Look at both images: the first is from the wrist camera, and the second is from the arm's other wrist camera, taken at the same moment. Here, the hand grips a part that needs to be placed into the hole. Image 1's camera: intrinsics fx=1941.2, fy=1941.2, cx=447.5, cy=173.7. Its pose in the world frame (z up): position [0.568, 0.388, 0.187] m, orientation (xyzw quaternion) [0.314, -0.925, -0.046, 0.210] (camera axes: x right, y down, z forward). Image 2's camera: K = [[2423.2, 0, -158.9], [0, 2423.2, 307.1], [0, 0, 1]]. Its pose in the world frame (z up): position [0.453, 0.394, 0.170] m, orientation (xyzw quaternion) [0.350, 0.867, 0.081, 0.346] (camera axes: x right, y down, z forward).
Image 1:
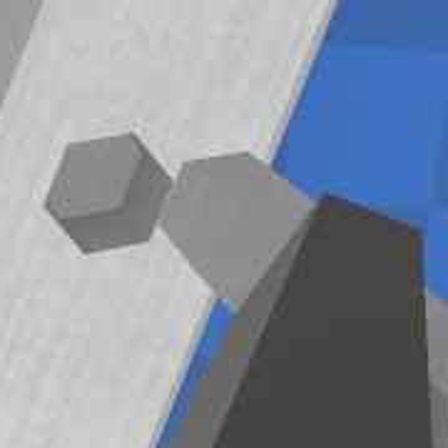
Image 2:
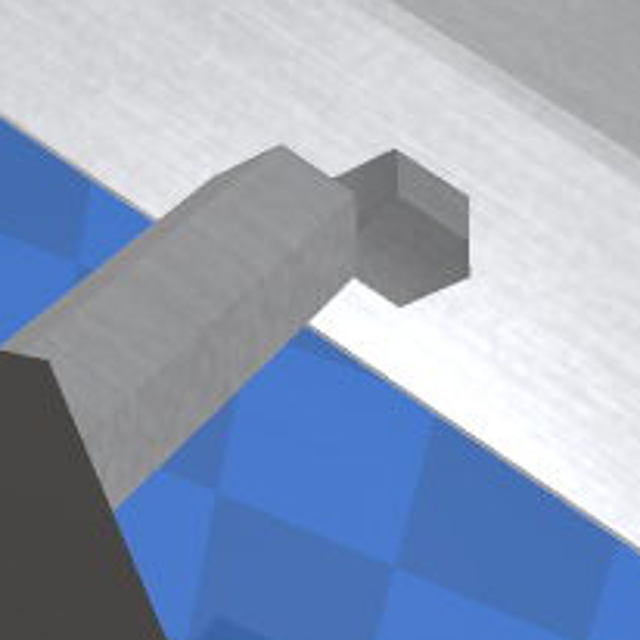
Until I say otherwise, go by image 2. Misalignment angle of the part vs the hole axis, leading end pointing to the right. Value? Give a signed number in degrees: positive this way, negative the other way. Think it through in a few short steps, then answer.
Leading end at [287, 222]
20 mm back along its center line: [113, 375]
If it were straight, that would be at [113, 376]
The difference has a component of 0.5 px to the right
At about 20.11 px/mm, that's 0.5 / 20.11 = 0.0 mm
Its rear end leans asin(0.0 / 20) = 0° that way
Answer: 0
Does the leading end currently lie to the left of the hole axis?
yes
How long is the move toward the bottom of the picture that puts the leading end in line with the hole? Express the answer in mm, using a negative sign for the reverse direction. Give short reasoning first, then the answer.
Leading end at [287, 222], hole at [396, 229]
Gap along the axis ≈ 12.9 mm
Pushed straight in, it lands at [380, 140]
Its miss has a component of 82.6 px toward the top of the picture
Scale that way ≈ 16.18 px/mm
Offset = 82.6 / 16.18 = 5.1 mm
Answer: 5.1
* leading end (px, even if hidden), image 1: [220, 210]
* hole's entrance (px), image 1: [109, 193]
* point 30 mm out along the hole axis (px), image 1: [209, 306]
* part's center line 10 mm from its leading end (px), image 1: [259, 246]
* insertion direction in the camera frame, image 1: [-0.36, -0.22, 0.91]
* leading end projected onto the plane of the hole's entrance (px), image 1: [176, 170]
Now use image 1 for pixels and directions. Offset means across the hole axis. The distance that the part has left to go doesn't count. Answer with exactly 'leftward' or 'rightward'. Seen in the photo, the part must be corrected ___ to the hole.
leftward
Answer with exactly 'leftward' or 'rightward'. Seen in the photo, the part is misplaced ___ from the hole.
rightward
